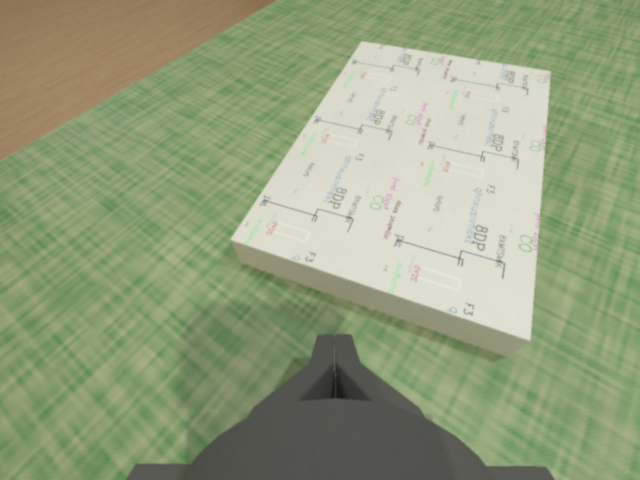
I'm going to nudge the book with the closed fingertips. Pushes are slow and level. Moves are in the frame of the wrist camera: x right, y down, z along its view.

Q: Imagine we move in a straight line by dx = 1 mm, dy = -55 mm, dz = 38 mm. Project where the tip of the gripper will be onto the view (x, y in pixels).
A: (334, 227)

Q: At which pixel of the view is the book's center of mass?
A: (414, 155)

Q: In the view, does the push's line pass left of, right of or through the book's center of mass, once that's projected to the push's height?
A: Left of it

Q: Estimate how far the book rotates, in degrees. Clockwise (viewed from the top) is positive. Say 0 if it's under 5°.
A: 8

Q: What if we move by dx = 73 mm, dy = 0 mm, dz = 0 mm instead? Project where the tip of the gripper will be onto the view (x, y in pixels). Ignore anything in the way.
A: (512, 356)

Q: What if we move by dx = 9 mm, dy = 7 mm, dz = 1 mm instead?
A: (356, 373)
